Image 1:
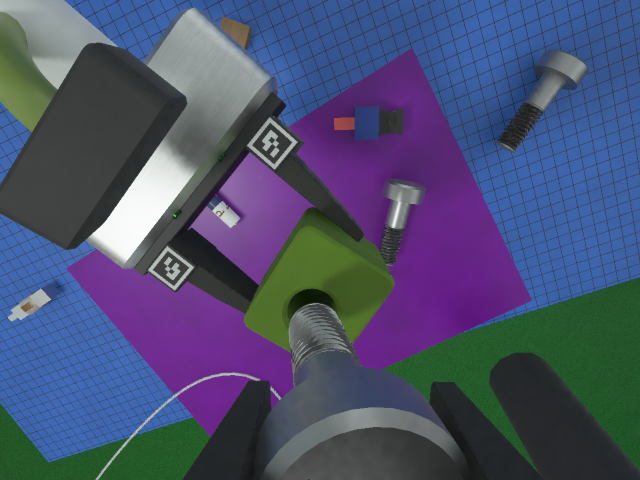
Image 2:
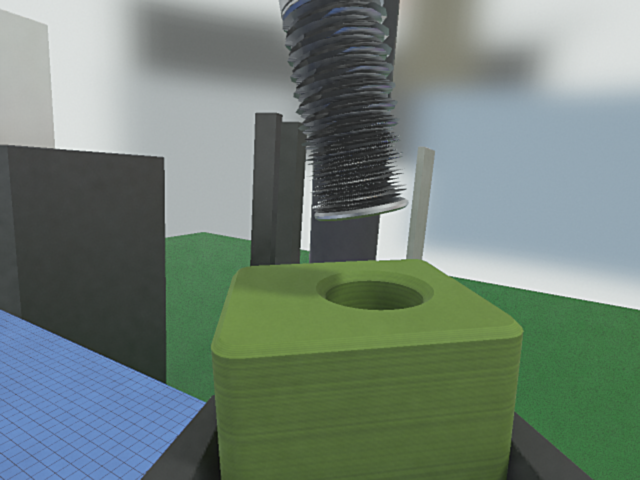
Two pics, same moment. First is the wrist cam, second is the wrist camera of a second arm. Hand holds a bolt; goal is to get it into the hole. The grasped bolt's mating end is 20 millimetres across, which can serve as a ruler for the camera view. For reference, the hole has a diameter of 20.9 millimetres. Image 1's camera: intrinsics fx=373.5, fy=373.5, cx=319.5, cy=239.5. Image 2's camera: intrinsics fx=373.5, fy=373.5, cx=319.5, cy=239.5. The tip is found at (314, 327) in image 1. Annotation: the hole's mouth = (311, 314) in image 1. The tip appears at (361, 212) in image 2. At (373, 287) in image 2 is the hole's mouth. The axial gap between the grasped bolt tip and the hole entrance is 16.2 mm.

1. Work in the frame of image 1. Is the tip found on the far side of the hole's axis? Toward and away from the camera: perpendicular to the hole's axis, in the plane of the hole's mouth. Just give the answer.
No
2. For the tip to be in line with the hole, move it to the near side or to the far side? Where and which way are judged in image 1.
Far side
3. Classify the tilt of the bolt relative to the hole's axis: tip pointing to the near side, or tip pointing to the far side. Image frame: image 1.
Far side
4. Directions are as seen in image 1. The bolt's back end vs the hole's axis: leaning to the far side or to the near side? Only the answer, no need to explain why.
Near side
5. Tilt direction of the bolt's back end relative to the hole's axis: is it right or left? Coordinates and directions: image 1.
Right
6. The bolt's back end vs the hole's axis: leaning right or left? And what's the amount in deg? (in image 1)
Right, 7.5°
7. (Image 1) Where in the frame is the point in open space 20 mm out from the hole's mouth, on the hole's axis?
(309, 338)
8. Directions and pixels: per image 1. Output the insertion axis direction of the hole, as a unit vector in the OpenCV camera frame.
[0.02, -0.24, 0.97]
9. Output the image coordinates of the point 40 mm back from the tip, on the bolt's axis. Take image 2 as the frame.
(331, 2)
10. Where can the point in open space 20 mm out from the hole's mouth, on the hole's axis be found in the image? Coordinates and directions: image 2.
(375, 193)
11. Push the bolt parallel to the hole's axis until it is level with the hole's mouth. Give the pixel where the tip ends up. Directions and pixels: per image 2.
(360, 287)
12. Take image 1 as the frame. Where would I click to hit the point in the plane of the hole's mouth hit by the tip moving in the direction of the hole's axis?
(315, 308)
